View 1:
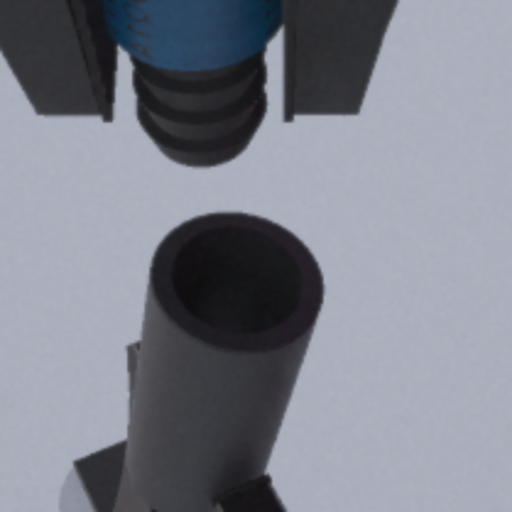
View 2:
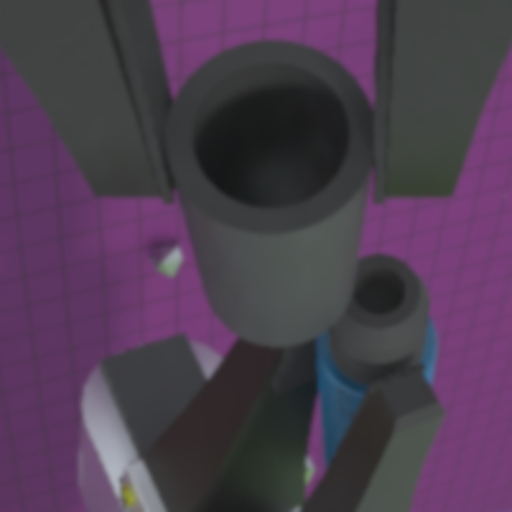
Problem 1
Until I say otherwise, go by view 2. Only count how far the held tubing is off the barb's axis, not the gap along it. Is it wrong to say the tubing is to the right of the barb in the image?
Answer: Yes
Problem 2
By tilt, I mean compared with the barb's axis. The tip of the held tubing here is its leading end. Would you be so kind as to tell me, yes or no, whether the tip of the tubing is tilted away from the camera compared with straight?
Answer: Yes
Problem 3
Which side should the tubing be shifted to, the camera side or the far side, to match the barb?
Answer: The far side, 1.9 mm.
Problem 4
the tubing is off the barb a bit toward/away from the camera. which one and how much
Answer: toward, 1.9 mm
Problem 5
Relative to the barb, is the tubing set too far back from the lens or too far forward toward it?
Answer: Too far forward toward the lens, 1.9 mm.
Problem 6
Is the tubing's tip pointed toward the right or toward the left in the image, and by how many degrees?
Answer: Toward the left, 2°
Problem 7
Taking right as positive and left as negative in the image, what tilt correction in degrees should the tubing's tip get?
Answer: 2°
